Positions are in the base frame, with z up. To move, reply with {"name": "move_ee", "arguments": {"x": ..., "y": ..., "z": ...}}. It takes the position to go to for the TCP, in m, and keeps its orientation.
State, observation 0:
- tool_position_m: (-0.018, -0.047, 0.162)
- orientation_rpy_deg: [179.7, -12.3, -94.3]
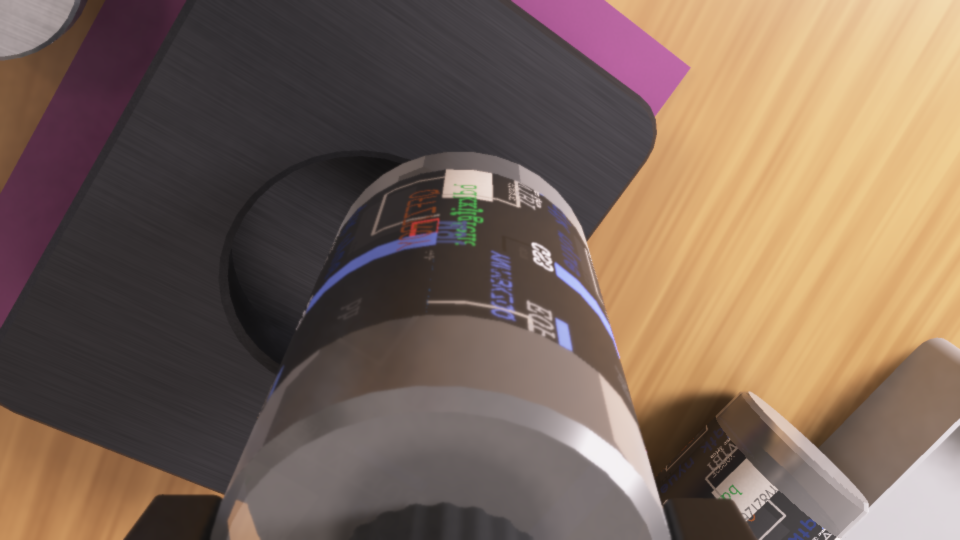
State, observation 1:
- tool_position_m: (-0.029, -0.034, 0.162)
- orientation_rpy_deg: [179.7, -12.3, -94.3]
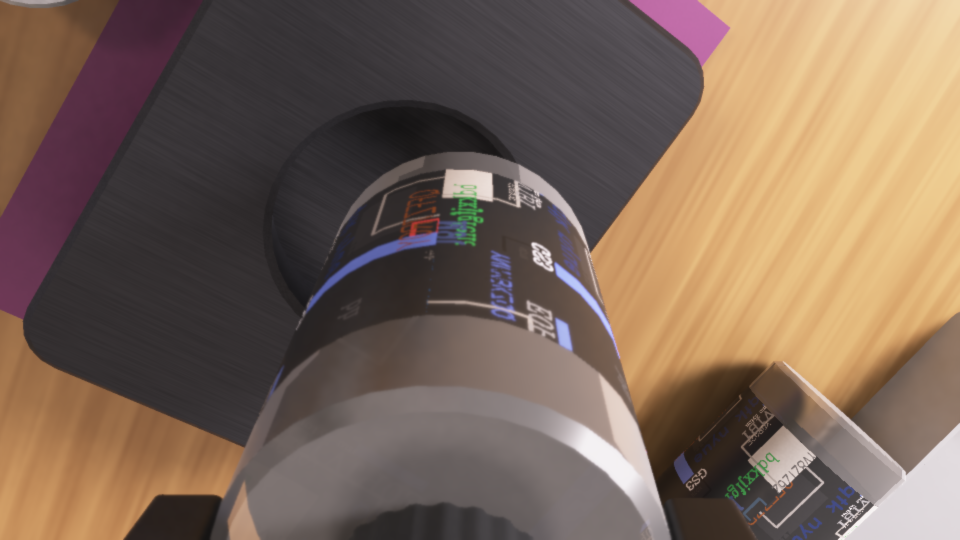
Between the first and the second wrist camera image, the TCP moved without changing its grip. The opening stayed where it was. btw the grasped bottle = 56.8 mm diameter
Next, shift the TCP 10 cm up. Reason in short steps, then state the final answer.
Now at (-0.029, -0.034, 0.162)
Move by (0.000, 0.000, 0.100)
x: -0.029 + 0.000 = -0.029
y: -0.034 + 0.000 = -0.034
z: 0.162 + 0.100 = 0.262
Answer: {"name": "move_ee", "arguments": {"x": -0.029, "y": -0.034, "z": 0.262}}
